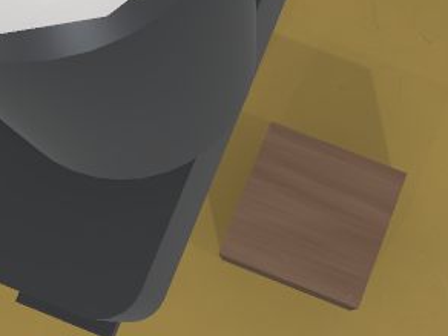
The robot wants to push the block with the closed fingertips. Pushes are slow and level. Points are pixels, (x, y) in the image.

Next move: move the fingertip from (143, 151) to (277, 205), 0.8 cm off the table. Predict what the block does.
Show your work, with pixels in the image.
In the image, it goes mostly right.
The center of mass is at (311, 218).
The push's line passes through the center of mass.
Pushing right, through the center of mass, slides it with almost no turn.
Answer: It slides along with almost no turn.
